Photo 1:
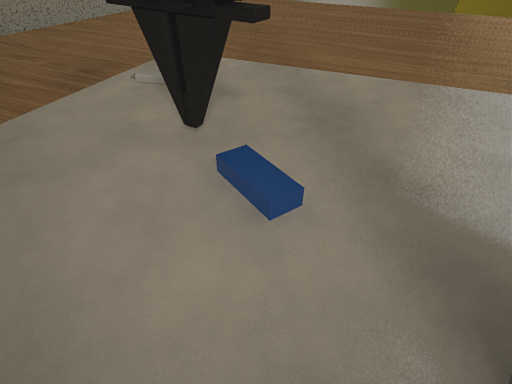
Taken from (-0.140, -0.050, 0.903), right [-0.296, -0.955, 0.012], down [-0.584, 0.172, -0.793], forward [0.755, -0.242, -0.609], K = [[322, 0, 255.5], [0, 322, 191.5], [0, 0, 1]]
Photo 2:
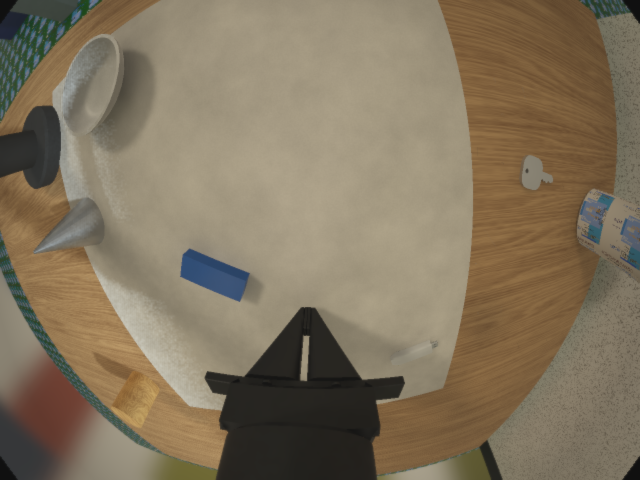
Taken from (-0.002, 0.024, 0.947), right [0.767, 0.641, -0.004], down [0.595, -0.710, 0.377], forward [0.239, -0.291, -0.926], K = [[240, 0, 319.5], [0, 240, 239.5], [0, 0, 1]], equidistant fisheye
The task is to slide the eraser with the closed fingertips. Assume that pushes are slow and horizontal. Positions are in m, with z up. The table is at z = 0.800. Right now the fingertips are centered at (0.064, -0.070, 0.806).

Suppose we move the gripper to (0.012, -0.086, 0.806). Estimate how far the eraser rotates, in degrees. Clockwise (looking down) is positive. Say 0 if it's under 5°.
0

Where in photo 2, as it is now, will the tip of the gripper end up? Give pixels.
(238, 285)

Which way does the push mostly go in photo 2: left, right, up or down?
left

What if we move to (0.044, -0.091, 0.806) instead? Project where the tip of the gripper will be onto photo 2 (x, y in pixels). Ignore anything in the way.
(270, 313)

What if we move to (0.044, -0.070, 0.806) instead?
(286, 296)
